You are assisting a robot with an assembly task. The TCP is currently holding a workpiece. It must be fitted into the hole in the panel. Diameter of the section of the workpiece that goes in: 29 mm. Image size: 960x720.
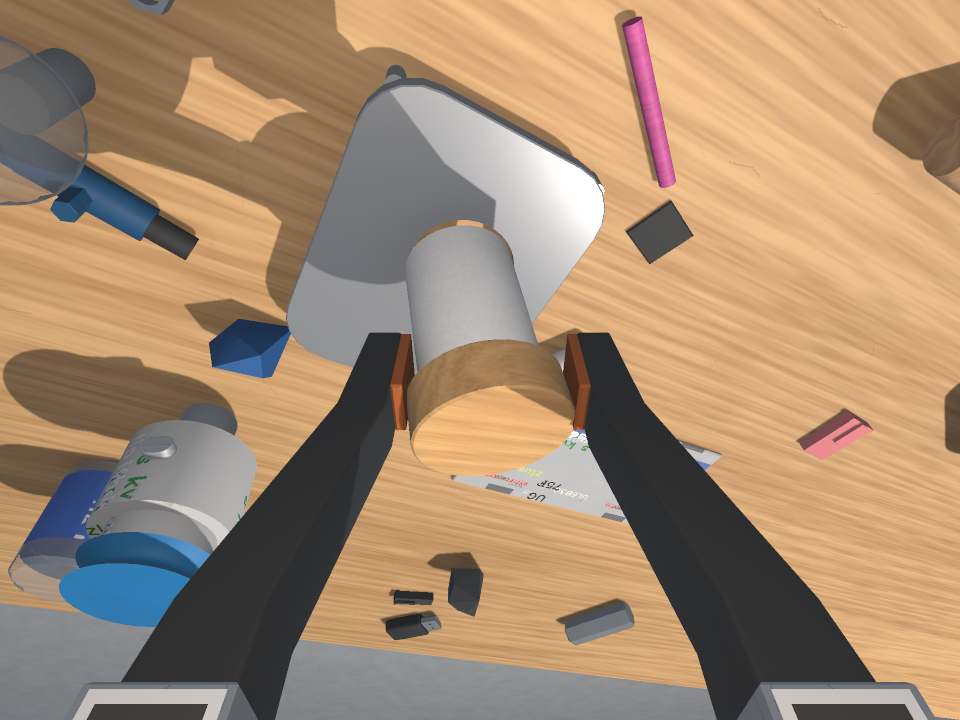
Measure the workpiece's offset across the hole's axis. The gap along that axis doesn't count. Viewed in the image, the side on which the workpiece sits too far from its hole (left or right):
Left
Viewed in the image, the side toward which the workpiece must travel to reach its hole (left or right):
Right
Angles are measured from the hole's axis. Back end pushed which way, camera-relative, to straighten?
Toward the camera.
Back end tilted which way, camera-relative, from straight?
Away from the camera.
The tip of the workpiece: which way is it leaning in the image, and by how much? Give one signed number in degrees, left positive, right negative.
6°
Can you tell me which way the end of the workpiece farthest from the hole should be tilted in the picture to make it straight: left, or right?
Left
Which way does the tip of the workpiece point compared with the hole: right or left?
Left
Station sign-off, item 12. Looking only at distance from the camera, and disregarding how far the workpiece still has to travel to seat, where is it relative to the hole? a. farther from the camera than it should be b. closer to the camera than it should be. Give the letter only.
b
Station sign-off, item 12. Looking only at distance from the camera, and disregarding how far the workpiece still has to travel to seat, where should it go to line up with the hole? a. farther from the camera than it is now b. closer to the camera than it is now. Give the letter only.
a
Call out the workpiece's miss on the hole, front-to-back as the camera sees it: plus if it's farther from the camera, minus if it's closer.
-6.6 mm
